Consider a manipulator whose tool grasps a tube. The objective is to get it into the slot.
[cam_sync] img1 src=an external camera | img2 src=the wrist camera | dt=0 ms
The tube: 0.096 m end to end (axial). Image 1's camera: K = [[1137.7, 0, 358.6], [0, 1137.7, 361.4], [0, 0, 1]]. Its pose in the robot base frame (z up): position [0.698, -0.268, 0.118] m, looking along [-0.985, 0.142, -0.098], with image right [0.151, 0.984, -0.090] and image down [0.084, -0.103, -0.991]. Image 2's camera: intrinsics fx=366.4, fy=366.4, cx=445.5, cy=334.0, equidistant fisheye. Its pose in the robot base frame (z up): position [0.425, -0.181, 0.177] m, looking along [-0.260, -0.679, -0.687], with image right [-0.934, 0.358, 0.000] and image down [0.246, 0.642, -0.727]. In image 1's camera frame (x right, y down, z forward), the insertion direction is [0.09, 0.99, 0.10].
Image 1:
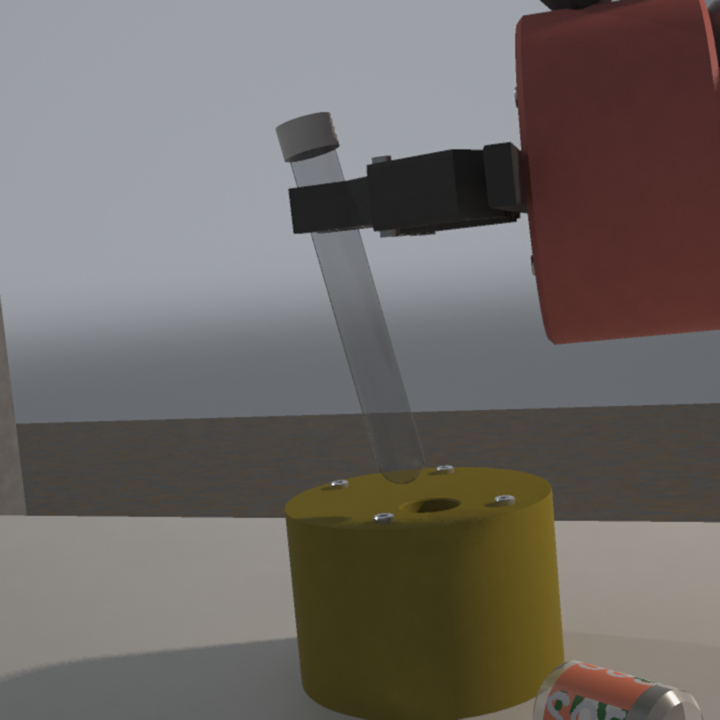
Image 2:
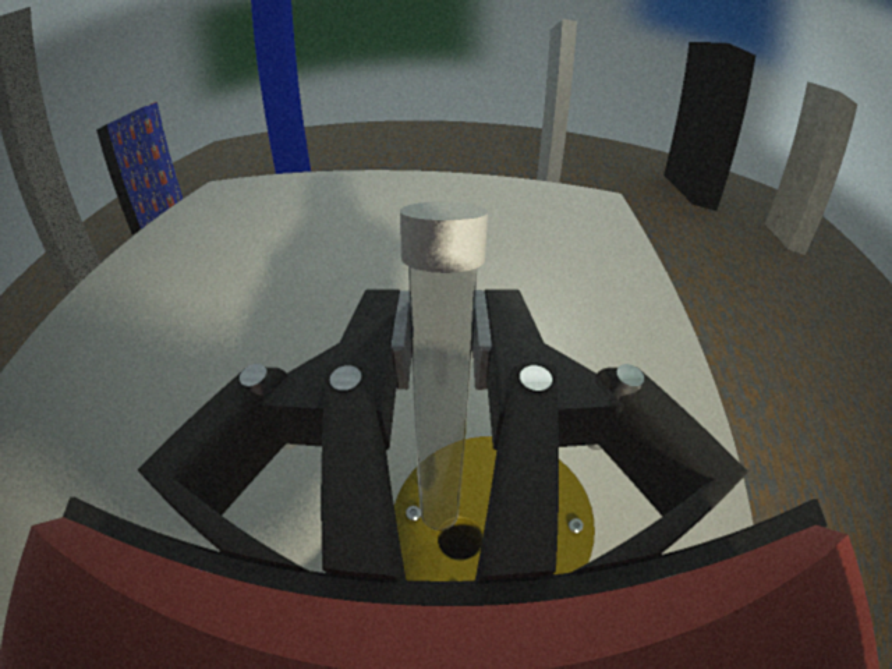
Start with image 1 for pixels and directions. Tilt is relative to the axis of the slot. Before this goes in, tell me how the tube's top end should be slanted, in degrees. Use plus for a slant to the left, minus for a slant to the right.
-11°

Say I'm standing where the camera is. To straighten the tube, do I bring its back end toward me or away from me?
Toward

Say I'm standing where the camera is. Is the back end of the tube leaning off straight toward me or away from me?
Away

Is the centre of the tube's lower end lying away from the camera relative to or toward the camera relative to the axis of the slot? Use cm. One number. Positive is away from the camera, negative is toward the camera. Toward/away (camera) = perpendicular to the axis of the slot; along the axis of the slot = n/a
-0.61

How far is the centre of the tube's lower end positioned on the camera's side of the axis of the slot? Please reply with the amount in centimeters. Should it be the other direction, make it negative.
+0.61
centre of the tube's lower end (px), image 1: [407, 482]
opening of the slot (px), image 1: [430, 505]
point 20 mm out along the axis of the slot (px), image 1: [423, 430]
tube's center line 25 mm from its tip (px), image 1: [380, 389]
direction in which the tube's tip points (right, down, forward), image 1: [0.28, 0.96, 0.03]
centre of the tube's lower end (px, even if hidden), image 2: [439, 520]
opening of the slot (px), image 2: [460, 538]
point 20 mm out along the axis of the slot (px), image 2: [462, 521]
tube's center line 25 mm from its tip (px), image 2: [440, 478]
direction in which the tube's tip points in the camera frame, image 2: [-0.02, 0.85, 0.53]
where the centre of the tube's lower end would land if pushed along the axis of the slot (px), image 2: [439, 527]
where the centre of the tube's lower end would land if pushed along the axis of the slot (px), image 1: [409, 512]

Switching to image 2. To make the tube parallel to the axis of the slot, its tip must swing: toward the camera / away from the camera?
away

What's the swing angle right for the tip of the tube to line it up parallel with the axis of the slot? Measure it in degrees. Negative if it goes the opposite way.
+1
